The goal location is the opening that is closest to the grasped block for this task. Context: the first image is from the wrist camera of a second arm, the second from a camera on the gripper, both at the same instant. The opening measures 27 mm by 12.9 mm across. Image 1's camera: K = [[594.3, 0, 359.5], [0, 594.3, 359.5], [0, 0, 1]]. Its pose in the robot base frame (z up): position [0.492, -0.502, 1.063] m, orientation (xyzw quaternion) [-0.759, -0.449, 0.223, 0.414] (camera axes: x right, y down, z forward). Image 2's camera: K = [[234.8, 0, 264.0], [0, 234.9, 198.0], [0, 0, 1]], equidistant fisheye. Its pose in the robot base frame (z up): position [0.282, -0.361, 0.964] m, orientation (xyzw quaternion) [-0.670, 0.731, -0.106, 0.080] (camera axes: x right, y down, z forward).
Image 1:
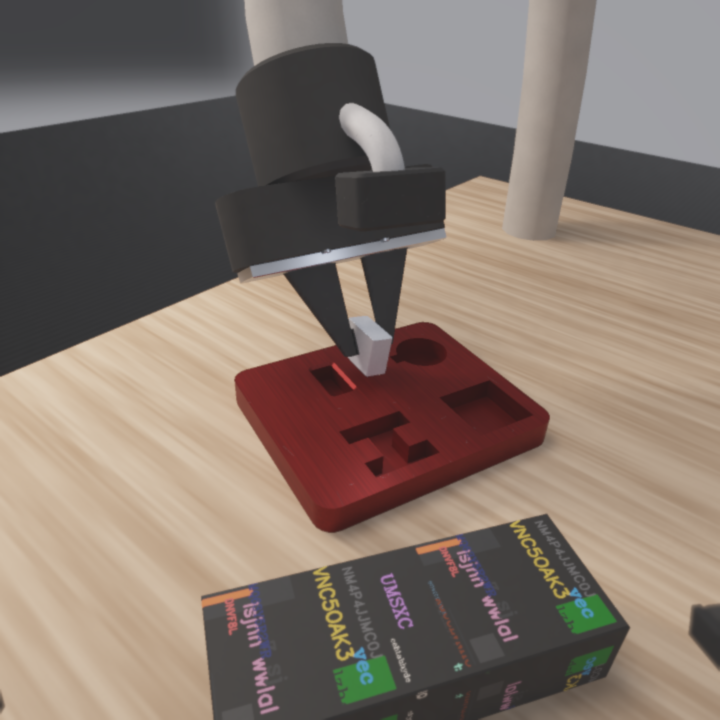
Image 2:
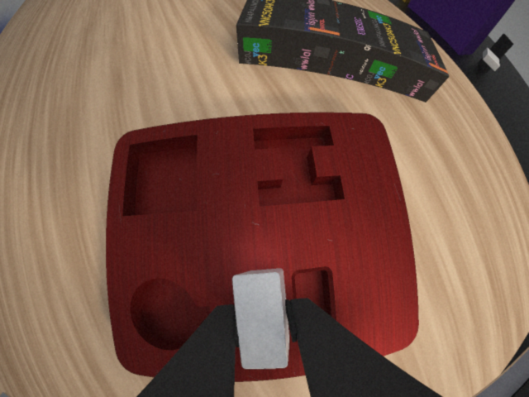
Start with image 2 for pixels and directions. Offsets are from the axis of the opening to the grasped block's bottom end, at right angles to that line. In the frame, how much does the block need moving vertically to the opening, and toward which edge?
2.1 mm, toward the bottom edge

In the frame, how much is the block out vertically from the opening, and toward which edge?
2.1 mm, toward the top edge

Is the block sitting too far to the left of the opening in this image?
Yes

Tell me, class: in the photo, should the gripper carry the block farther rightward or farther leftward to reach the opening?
It should carry it farther rightward.

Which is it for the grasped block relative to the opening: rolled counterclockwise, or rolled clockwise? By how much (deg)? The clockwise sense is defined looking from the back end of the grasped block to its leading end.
0°
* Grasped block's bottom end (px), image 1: (363, 362)
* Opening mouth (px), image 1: (331, 378)
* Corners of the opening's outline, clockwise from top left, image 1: (310, 368), (331, 362), (354, 388), (332, 395)
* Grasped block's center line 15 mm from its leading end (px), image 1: (368, 338)
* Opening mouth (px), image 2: (315, 306)
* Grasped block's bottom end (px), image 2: (268, 306)
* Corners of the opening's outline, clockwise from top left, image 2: (294, 274), (328, 269), (333, 336), (300, 342)
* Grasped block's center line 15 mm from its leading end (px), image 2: (263, 317)
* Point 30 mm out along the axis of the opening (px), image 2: (342, 327)
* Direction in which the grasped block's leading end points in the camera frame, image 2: [0.12, 0.25, 0.96]
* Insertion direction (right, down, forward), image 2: [-0.03, 0.26, 0.96]
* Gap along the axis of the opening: 0.70 cm
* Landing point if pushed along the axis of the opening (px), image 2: (267, 303)
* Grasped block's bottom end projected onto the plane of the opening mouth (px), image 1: (363, 373)
